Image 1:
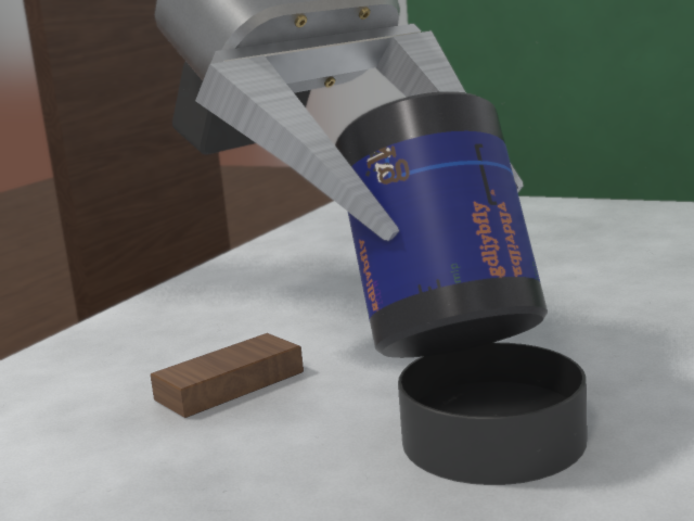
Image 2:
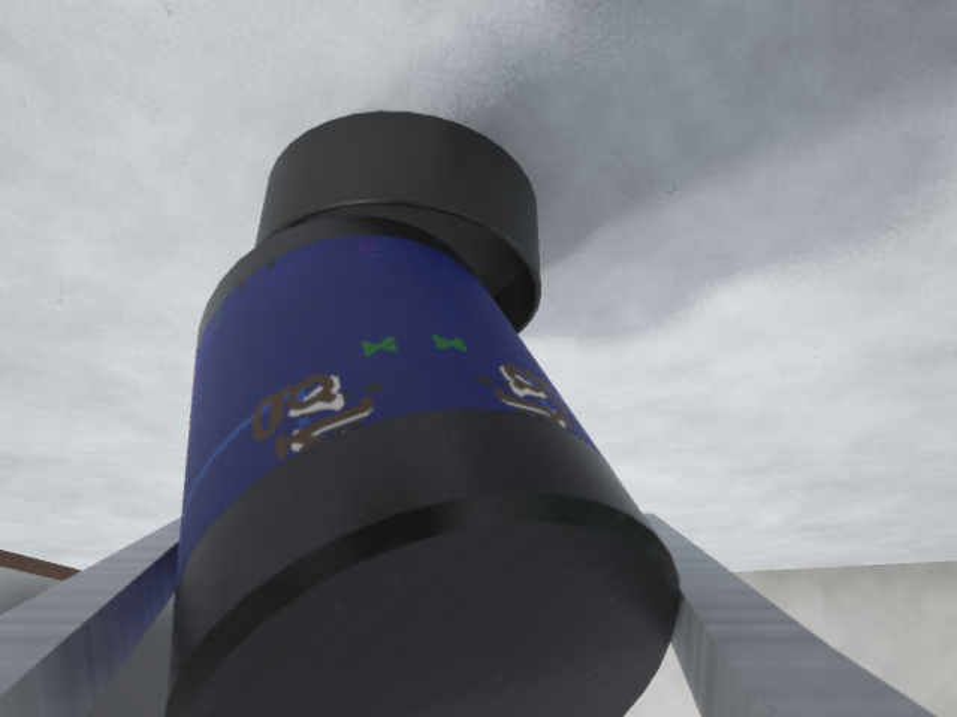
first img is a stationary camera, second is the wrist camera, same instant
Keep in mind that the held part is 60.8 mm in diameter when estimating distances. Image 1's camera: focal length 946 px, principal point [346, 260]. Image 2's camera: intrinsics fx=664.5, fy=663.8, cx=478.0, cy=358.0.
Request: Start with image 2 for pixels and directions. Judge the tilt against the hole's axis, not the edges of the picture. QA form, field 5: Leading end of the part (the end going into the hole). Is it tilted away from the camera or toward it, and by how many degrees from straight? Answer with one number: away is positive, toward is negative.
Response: 30°
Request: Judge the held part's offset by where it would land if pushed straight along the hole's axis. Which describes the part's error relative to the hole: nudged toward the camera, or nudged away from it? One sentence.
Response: It's nudged toward the camera.
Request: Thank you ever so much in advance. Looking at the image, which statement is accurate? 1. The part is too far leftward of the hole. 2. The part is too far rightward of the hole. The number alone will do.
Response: 1
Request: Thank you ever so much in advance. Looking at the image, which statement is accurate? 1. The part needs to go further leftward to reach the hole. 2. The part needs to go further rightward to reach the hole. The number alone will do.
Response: 2
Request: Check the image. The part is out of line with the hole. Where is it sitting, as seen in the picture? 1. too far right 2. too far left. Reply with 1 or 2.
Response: 2
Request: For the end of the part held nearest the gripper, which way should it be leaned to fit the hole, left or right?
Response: left
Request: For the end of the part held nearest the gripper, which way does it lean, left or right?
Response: right
